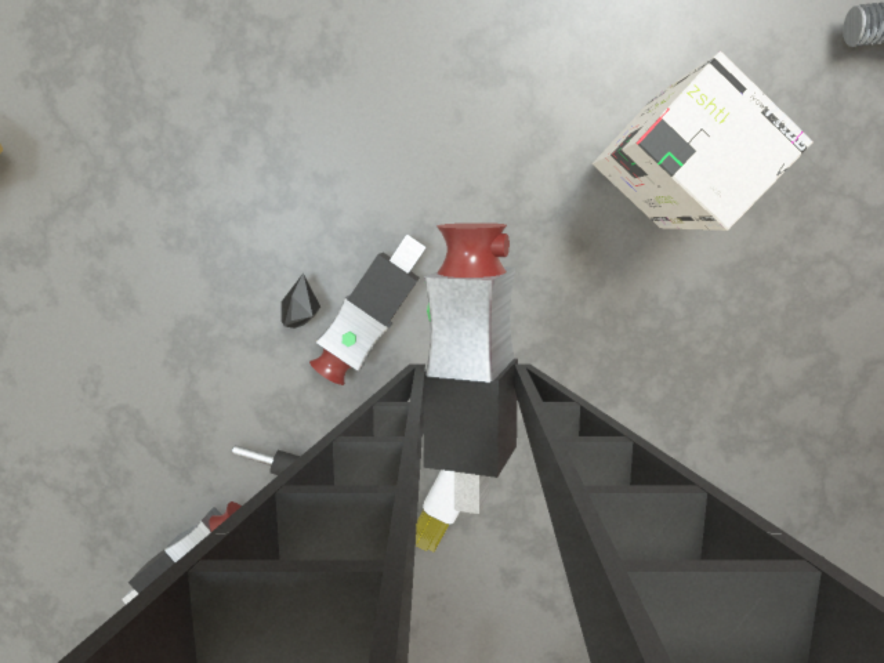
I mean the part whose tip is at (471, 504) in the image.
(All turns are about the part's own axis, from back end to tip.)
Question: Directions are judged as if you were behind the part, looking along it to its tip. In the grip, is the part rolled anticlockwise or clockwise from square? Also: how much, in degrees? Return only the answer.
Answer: 19° clockwise
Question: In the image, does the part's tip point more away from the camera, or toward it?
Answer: Away
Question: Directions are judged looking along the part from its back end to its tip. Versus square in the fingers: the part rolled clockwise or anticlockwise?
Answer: Clockwise
